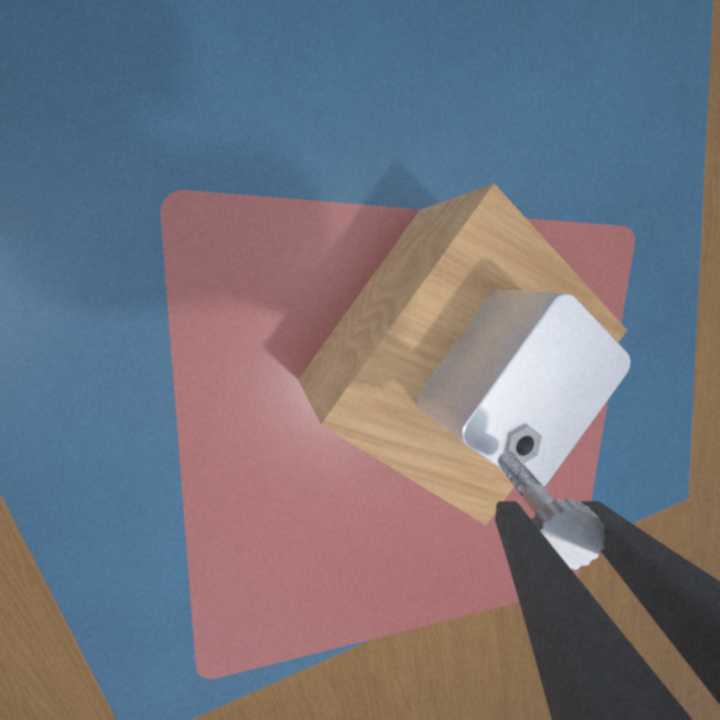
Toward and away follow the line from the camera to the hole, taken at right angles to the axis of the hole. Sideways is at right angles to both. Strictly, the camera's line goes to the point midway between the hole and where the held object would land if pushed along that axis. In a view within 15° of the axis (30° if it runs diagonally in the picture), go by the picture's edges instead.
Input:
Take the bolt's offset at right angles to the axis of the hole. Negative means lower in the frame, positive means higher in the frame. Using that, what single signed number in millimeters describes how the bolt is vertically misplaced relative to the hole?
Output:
-8.7 mm

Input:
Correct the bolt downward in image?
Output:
No

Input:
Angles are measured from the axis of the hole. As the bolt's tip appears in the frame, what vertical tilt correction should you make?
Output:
Tip tilted down

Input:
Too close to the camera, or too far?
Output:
Too close.

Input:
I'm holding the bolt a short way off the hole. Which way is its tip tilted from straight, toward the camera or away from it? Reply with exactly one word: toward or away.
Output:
away

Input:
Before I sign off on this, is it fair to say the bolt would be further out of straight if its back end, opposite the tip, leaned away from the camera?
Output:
No

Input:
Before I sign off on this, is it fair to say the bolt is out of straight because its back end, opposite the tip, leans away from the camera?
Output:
No
